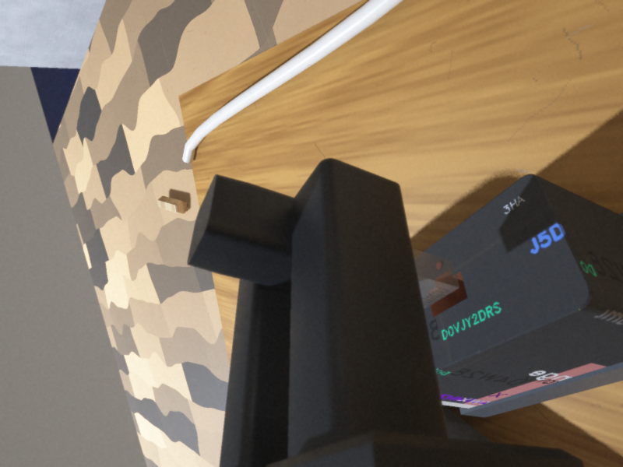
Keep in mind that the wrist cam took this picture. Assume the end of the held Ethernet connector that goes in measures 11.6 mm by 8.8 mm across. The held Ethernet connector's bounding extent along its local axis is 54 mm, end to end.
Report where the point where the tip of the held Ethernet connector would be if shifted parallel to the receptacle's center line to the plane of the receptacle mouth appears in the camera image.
[474, 296]
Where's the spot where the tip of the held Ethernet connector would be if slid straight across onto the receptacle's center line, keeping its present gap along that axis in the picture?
[411, 285]
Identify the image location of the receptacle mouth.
[446, 294]
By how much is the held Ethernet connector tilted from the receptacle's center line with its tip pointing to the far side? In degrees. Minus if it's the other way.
0.0
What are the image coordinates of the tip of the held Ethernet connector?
[438, 286]
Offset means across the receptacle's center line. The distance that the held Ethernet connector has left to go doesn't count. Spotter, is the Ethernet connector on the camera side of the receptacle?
Yes
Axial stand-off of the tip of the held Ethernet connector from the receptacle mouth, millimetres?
11.2 mm
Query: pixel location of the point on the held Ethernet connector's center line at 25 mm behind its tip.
[342, 259]
